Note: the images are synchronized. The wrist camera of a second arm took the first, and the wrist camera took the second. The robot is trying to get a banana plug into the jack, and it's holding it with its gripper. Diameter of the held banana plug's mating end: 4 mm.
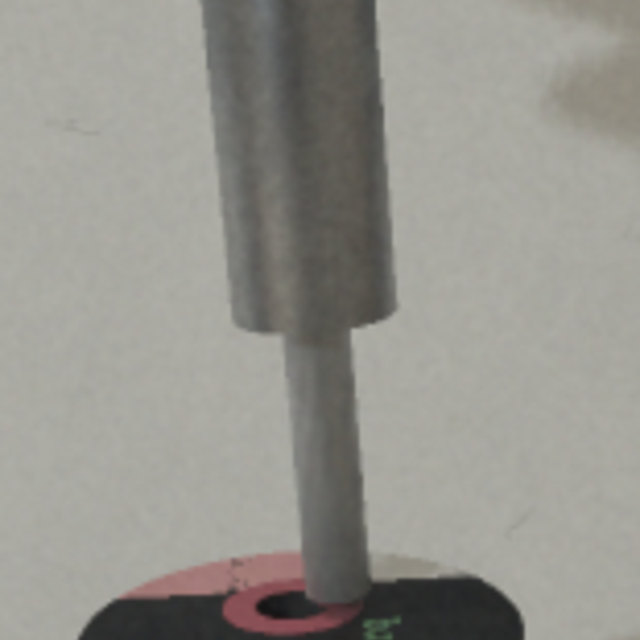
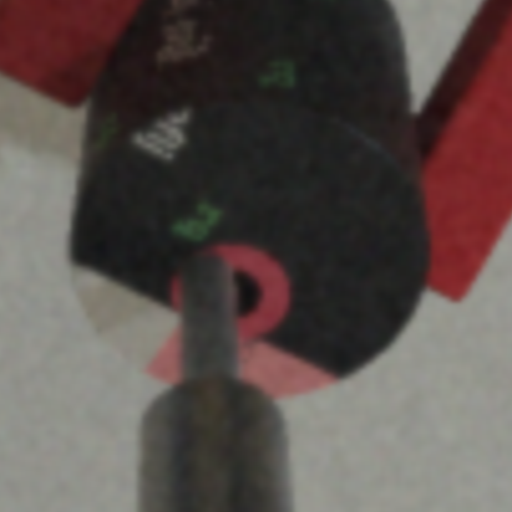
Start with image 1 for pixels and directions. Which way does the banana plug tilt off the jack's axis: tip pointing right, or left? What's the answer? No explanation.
right
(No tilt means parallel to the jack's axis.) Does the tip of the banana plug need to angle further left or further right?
Further left
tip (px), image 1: x=339, y=599
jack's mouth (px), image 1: x=293, y=605
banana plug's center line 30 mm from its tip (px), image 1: x=297, y=108
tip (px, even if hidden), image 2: x=206, y=271
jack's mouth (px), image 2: x=230, y=293
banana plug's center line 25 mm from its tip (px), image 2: x=216, y=510
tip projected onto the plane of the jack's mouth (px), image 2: x=206, y=264
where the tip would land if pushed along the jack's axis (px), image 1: x=339, y=611
